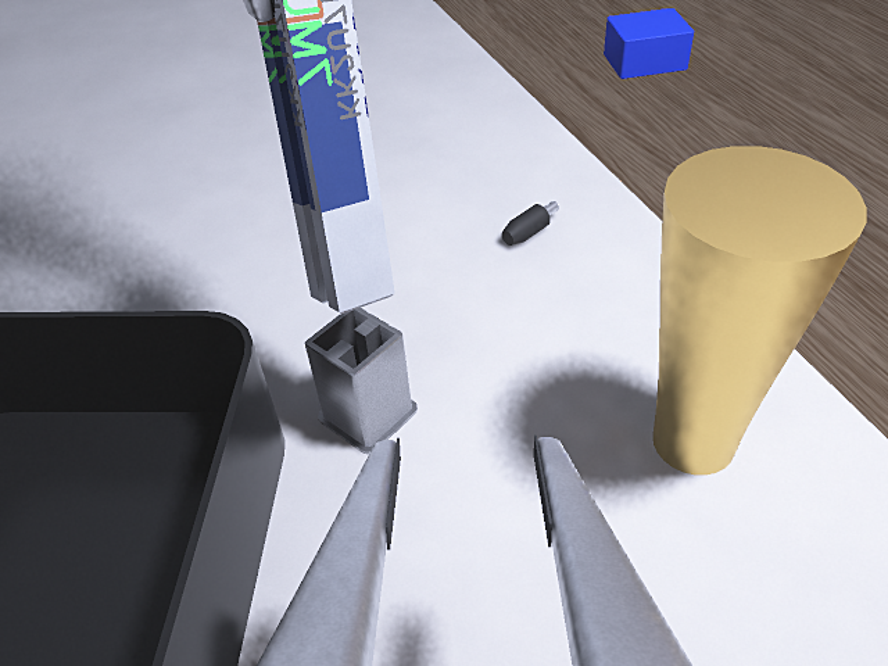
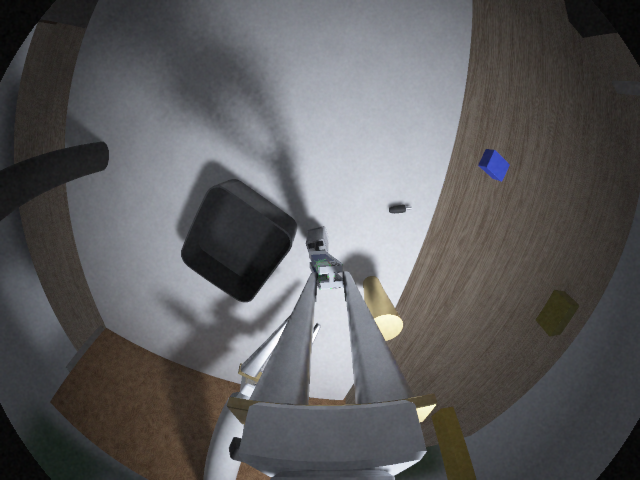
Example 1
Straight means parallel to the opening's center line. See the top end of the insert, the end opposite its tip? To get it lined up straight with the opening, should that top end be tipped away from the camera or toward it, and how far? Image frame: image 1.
Toward the camera, 21 degrees.
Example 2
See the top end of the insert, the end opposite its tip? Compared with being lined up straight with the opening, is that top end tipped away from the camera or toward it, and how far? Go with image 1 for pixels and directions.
Away from the camera, 21 degrees.
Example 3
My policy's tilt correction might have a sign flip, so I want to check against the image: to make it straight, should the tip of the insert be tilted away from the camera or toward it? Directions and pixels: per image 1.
The tip should be tilted away from the camera.
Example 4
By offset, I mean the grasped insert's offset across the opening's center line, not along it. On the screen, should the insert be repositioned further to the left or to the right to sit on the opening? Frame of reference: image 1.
It should be repositioned further to the left.
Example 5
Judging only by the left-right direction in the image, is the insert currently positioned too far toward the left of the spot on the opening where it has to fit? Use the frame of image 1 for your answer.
No
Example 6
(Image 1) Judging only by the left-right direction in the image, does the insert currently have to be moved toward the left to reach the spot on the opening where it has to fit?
Yes
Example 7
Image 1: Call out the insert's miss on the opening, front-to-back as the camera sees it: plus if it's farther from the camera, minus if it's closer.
-3.1 mm
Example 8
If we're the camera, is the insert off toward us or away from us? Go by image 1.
toward us
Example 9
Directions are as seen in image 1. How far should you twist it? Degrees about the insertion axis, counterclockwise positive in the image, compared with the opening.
+13
